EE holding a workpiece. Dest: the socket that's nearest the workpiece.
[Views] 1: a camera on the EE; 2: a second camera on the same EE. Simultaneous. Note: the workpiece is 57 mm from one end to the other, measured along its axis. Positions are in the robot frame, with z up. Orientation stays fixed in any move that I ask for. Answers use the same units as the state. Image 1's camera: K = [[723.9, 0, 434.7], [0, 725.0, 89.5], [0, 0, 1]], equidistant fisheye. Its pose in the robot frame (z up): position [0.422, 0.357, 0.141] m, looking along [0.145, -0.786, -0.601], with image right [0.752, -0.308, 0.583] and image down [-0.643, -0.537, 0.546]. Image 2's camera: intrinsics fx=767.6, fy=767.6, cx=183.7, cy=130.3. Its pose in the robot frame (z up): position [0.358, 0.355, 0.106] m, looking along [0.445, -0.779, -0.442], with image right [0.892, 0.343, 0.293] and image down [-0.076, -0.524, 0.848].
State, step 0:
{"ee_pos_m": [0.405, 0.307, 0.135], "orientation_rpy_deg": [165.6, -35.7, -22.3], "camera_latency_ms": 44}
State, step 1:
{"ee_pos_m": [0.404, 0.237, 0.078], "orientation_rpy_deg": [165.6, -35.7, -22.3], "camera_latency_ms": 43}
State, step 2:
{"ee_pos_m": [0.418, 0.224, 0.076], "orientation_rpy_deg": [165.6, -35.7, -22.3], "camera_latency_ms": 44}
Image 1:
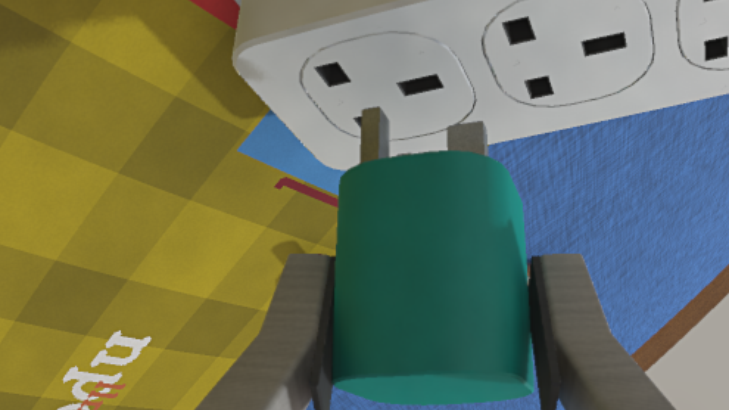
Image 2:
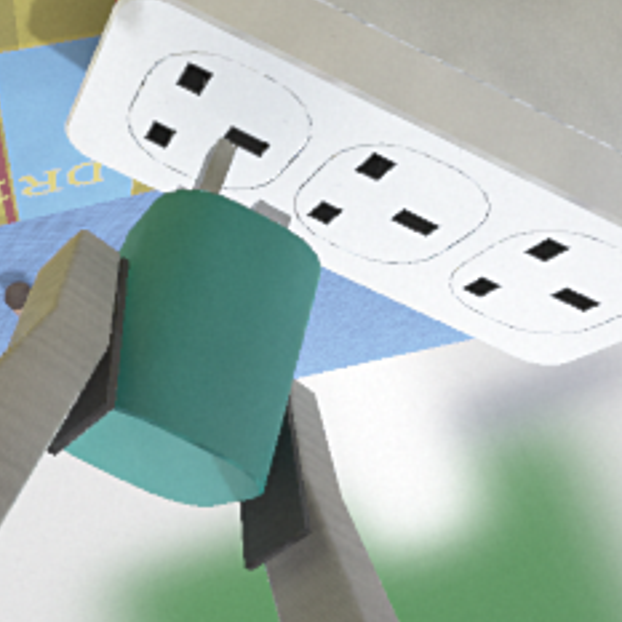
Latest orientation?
[165.6, -35.7, -22.3]
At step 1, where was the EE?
[0.404, 0.237, 0.078]
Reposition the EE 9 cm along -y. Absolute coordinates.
[0.418, 0.134, 0.076]
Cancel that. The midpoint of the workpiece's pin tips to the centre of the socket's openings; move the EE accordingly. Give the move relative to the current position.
[-0.001, 0.001, -0.016]
